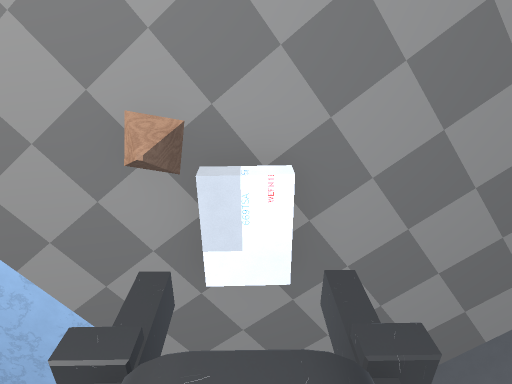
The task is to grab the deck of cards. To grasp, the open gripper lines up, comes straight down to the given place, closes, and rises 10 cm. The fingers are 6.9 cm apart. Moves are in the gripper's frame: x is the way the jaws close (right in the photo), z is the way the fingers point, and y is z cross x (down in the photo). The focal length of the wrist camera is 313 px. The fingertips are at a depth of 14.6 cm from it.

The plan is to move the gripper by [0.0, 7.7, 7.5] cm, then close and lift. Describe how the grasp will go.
The fingers miss it, and close on air.

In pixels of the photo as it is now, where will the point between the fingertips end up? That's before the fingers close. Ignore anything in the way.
[247, 297]

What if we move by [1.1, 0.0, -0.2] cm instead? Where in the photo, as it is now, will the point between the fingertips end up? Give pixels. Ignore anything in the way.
[272, 289]

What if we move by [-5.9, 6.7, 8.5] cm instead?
[174, 279]
